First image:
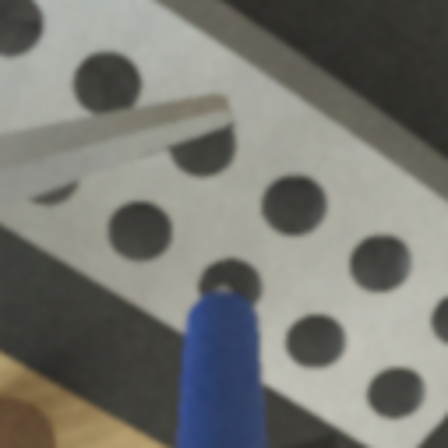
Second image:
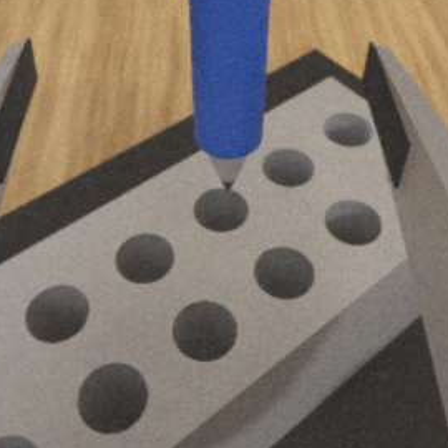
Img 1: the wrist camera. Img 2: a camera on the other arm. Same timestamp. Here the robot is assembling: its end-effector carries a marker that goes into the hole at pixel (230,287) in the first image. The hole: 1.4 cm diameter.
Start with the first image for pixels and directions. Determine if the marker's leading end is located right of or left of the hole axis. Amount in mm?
left, 1.4 mm

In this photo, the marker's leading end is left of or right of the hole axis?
left

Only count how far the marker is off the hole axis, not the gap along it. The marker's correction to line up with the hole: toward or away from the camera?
Away

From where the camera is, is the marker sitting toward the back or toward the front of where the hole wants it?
front
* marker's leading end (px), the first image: [223, 286]
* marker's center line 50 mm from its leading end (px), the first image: [222, 428]
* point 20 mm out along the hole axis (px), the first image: [232, 330]
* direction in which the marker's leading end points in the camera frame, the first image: [-0.01, -0.54, 0.84]
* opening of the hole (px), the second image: [284, 272]
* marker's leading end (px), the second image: [228, 187]
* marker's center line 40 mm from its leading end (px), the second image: [229, 30]
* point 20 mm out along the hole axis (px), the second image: [290, 217]
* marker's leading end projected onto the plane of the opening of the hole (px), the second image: [226, 264]
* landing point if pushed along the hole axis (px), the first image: [221, 231]
